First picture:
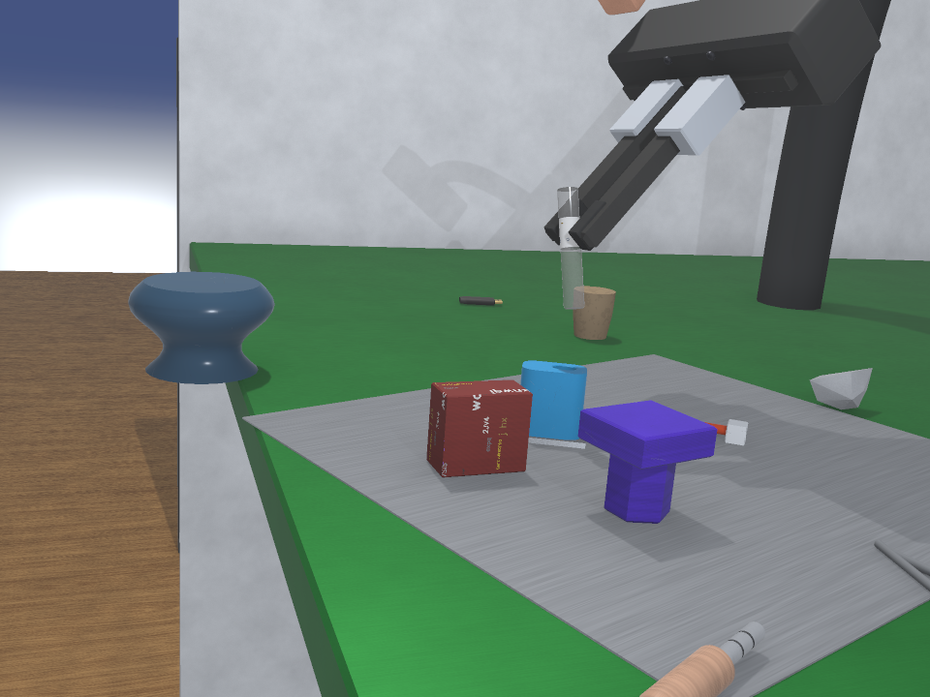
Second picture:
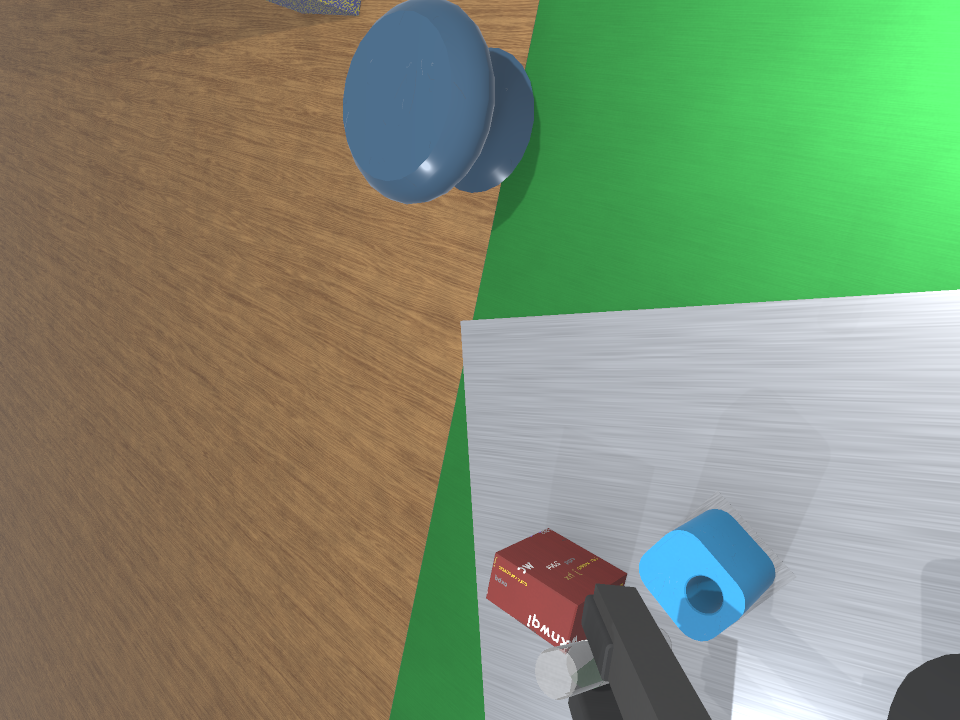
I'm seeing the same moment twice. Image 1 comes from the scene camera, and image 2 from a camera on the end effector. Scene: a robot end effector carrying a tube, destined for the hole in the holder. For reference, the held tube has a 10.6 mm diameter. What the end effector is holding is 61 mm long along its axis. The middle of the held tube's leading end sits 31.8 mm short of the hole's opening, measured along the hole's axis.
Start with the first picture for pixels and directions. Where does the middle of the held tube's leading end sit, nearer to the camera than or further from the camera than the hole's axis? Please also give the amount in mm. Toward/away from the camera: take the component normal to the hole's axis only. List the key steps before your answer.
The first picture: leading end at (574, 308), hole at (564, 367)
The second picture: leading end at (655, 644), hole at (703, 595)
Let g be the gap along the axis, d the offset away from the first picture's camera, and s the offset to the right in the first picture
s ≈ 1.9 mm
In the first picture it looks 30.3 mm out along the axis: 0.98 g + 0.18 d = 30.3
In the second picture it looks 20.0 mm out along the axis: 0.47 g - 0.88 d + 0.03 s = 20.0
Solving: g = 31.9 mm, d = -5.6 mm
Answer: Nearer, 5.6 mm

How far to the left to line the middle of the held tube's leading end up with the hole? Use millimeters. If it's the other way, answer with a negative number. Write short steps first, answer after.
Leading end at (574, 308), hole at (564, 367)
Gap along the axis ≈ 31.8 mm
Pushed straight in, it lands at (568, 369)
Its miss has a component of 3.8 px to the right
Scale that way ≈ 1.96 px/mm
Offset = 3.8 / 1.96 = 1.9 mm
Answer: 1.9

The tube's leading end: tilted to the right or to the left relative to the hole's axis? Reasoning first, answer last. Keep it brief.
Leading end at (574, 308)
50 mm back along its center line: (568, 210)
If it were straight, that would be at (584, 208)
The difference has a component of 15.3 px to the left
At about 2.0 px/mm, that's 15.3 / 2.0 = 7.6 mm
Its back end leans asin(7.6 / 50) = 9° that way, so its leading end points to the right
Answer: Right

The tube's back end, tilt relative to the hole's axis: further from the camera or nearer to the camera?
Further
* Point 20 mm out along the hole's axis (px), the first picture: (568, 329)
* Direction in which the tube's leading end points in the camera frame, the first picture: [0.05, 1.00, -0.06]
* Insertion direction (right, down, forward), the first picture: [-0.08, 0.98, 0.17]
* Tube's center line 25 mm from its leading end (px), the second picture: (621, 654)
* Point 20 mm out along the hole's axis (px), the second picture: (679, 615)
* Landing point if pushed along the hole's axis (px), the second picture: (695, 609)
